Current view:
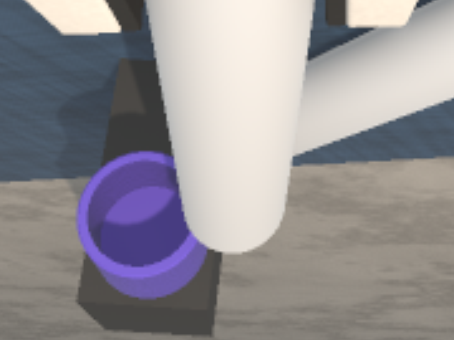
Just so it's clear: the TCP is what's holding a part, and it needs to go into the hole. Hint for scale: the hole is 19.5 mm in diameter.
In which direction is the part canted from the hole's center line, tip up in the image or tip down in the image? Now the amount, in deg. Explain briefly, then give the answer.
Tip at (234, 201)
50 mm back along its center line: (233, 100)
If it were straight, that would be at (233, 117)
The difference has a component of 16.4 px up in the image
At about 7.11 px/mm, that's 16.4 / 7.11 = 2.3 mm
Its tail end leans asin(2.3 / 50) = 3° that way, so its tip points down in the image
Final answer: Down, 3 degrees

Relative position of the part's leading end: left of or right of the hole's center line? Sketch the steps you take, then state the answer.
Tip at (234, 201), hole at (141, 212)
Gap along the axis ≈ 8.9 mm
Pushed straight in, it lands at (234, 212)
Its miss has a component of 93.1 px right
Scale that way ≈ 5.45 px/mm
Offset = 93.1 / 5.45 = 17.1 mm
Final answer: Right

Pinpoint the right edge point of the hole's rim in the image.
(194, 213)

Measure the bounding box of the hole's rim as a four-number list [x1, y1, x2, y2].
[87, 160, 195, 266]

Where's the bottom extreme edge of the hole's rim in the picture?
(135, 266)

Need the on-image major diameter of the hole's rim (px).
111 px

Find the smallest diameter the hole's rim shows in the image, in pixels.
102 px

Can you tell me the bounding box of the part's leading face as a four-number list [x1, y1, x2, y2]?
[183, 153, 284, 252]

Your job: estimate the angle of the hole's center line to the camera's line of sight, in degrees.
13 degrees
